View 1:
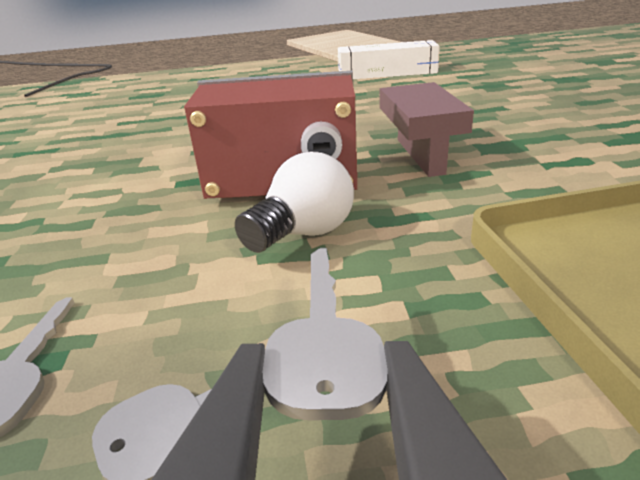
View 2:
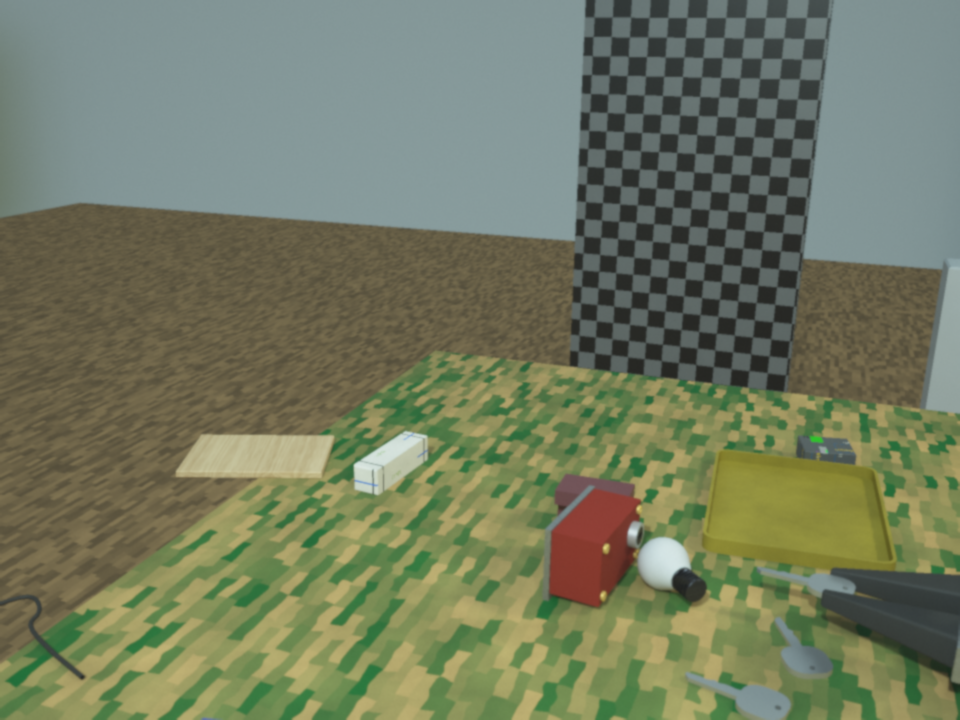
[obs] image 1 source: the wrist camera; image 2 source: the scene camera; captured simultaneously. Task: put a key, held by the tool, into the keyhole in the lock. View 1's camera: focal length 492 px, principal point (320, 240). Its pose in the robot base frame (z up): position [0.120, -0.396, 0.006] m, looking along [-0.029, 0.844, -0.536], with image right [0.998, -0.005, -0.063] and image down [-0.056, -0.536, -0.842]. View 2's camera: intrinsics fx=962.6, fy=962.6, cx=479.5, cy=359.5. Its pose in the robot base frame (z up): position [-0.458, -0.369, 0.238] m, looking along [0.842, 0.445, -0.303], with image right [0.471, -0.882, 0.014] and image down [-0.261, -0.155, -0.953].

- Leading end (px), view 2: (757, 569)
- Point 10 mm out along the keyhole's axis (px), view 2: (653, 539)
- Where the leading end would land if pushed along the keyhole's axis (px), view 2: (639, 539)
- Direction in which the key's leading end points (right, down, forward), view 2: [-0.88, -0.15, 0.45]
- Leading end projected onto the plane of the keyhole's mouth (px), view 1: (321, 151)
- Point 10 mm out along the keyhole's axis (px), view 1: (321, 154)
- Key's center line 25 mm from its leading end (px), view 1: (323, 305)
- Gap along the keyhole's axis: 79.8 mm
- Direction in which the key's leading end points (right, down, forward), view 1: [-0.01, -0.54, 0.84]
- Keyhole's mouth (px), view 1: (321, 145)
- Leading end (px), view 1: (322, 252)
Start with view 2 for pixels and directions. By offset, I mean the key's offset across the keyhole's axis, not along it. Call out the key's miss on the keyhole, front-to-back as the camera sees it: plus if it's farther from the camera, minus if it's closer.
+1.0 mm
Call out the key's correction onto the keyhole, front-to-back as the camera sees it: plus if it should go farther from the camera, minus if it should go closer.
-1.0 mm
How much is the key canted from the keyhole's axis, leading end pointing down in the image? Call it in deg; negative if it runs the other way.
0
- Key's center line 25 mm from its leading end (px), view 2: (796, 578)
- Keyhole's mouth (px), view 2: (639, 535)
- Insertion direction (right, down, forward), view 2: [-0.88, -0.15, 0.45]
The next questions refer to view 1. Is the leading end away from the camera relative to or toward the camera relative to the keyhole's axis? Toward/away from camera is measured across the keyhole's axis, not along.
Away
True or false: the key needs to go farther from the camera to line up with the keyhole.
False
